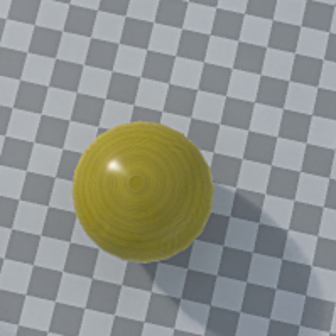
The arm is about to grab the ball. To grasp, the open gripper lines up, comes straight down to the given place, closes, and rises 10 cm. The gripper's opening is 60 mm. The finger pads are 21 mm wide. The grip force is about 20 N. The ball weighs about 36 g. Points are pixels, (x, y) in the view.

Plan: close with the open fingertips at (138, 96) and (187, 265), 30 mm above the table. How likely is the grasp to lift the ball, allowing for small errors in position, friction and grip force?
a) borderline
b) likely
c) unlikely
b
